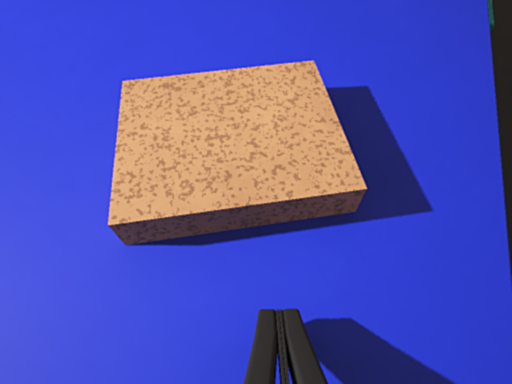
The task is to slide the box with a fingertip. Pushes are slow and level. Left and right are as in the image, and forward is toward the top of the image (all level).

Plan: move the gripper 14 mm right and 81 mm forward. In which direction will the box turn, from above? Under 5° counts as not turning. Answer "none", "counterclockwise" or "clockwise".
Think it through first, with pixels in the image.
The push goes from (278, 318) to (296, 184).
In the image, it goes mostly up.
The center of mass is at (230, 141).
The push's line passes right of the center of mass.
Pushing up, right of the center of mass, turns it counterclockwise.
Answer: counterclockwise

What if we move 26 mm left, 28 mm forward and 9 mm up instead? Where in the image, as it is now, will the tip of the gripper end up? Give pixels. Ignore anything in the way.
(227, 258)

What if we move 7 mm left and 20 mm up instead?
(264, 309)

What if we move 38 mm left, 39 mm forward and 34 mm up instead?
(199, 217)

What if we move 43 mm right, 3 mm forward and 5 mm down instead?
(362, 315)
